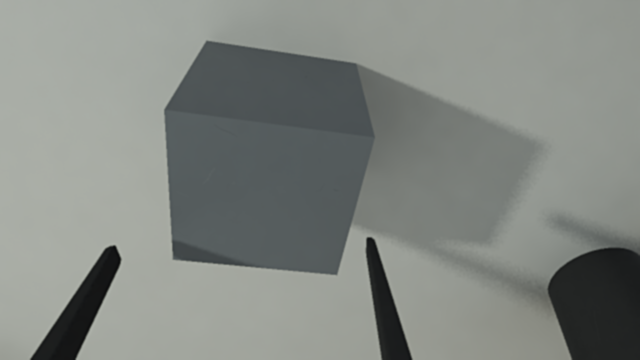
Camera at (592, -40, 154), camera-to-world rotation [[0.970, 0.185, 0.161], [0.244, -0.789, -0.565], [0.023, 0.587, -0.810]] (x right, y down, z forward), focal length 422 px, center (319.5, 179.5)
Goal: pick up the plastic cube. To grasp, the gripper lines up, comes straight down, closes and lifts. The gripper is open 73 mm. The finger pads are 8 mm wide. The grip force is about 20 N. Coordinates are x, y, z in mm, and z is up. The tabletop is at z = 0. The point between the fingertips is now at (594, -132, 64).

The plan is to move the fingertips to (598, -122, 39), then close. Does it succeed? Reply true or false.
true

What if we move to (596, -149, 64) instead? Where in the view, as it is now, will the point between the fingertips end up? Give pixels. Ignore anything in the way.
(242, 286)

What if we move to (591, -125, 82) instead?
(228, 277)

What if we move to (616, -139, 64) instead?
(310, 273)
